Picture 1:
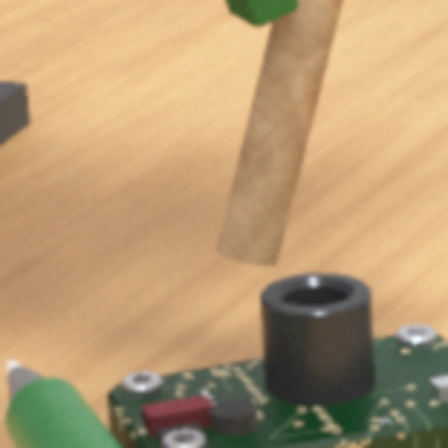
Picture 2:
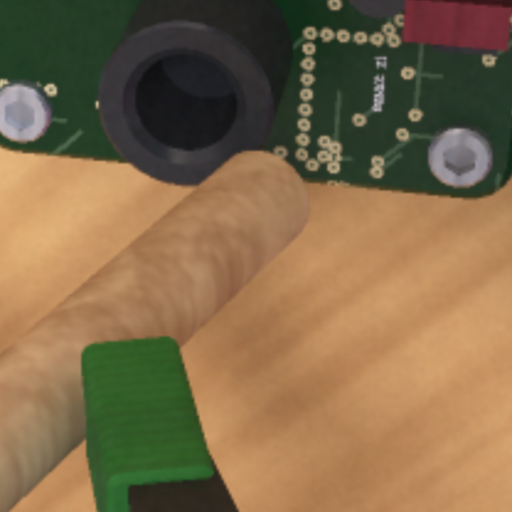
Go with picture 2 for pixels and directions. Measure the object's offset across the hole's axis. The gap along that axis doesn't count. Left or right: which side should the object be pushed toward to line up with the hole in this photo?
left
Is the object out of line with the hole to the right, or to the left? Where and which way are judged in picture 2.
right
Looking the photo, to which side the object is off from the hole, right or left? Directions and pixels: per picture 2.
Right
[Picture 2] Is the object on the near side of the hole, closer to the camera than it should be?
No
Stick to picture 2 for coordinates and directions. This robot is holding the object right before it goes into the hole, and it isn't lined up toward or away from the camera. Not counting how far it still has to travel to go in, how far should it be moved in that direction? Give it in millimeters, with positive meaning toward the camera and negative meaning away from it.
+3.5 mm
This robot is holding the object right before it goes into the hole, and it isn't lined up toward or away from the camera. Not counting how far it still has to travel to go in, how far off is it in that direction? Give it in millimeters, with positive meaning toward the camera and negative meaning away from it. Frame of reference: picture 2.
-3.5 mm
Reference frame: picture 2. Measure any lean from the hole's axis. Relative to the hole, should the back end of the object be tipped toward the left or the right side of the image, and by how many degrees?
Toward the right side, 17 degrees
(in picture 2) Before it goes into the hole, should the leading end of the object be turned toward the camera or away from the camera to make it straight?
away
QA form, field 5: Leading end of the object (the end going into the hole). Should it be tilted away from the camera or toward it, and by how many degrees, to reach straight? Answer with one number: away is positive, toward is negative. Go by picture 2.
7°
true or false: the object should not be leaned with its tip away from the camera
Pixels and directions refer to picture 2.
false
